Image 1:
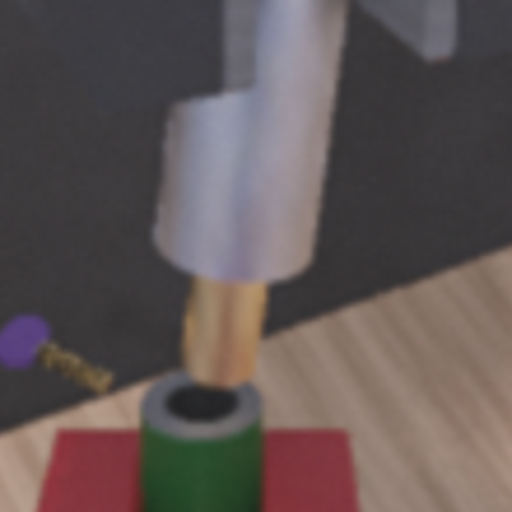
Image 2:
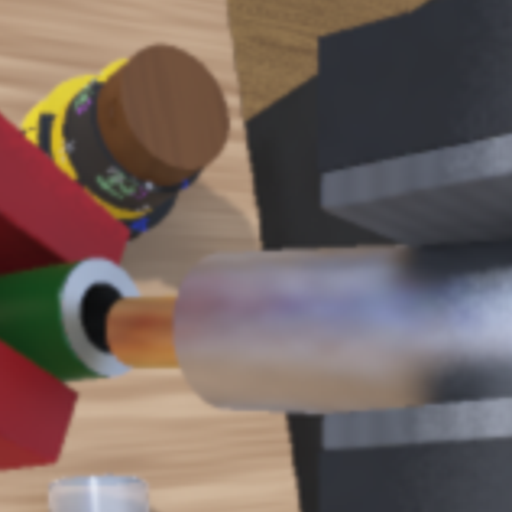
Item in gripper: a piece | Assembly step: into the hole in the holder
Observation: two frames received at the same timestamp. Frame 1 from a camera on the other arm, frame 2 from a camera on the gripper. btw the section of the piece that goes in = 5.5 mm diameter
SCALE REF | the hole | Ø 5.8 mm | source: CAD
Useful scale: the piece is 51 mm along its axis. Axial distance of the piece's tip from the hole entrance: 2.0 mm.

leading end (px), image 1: [217, 375]
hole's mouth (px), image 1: [201, 403]
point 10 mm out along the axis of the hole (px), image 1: [201, 285]
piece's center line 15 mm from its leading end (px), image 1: [240, 195]
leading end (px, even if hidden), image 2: [125, 332]
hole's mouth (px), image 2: [105, 318]
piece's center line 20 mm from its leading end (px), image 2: [319, 332]
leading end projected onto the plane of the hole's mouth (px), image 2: [107, 334]
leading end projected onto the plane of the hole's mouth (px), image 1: [217, 398]
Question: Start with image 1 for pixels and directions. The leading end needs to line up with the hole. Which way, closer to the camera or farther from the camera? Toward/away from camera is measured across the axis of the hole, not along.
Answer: closer
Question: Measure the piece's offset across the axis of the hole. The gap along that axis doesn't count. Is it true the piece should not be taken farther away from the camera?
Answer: Yes
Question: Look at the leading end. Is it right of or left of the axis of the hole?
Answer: right
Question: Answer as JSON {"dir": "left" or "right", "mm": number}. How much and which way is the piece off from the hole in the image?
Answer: {"dir": "right", "mm": 1.2}
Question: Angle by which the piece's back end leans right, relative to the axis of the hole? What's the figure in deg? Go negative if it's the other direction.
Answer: +6
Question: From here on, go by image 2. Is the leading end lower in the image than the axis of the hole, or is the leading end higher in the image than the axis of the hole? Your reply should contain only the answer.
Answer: lower
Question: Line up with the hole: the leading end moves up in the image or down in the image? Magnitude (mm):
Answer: 1.3 mm up
